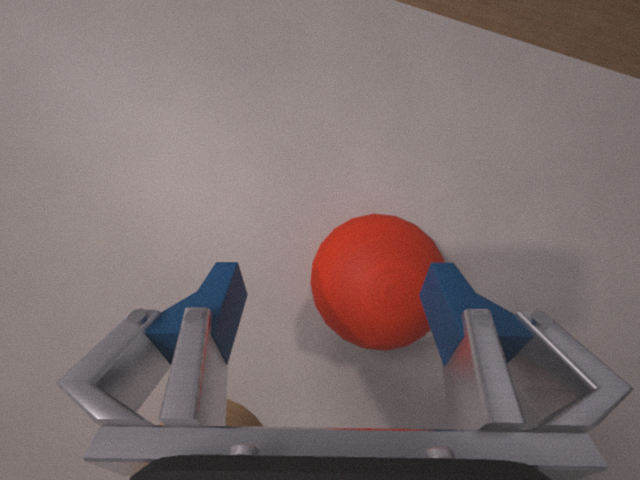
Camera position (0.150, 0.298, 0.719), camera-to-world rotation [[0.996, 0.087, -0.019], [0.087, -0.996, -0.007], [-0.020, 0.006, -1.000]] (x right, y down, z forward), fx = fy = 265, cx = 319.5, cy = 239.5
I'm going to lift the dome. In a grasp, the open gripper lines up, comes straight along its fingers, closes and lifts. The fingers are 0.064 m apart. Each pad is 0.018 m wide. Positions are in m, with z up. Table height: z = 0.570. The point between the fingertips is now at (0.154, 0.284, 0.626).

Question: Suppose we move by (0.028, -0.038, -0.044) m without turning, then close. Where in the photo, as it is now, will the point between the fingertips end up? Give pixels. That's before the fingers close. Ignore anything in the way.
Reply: (379, 345)

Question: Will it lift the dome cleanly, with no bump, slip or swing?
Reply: No
